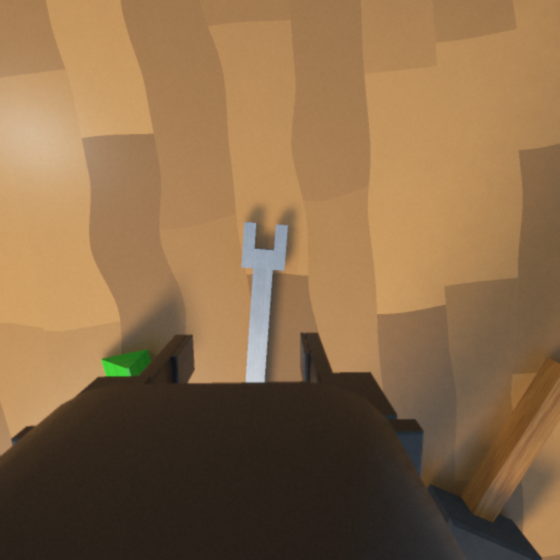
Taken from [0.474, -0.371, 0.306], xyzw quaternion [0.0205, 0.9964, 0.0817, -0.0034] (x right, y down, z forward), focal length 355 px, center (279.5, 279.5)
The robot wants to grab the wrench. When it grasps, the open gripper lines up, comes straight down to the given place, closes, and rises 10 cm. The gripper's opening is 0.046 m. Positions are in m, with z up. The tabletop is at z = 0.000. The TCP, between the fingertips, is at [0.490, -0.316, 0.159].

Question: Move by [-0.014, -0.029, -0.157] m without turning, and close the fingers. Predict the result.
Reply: A finger hits the wrench on the way in.

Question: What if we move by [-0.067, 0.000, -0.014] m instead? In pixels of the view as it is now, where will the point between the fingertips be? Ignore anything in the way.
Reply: [390, 334]

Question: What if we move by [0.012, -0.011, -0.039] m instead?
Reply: [229, 306]

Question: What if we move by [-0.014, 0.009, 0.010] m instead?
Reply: [279, 380]

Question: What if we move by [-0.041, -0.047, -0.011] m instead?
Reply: [334, 237]

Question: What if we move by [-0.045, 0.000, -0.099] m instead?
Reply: [321, 298]

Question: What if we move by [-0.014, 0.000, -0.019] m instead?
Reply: [278, 335]

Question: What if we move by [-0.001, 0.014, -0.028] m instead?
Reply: [255, 357]

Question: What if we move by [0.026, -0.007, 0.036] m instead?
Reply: [160, 372]
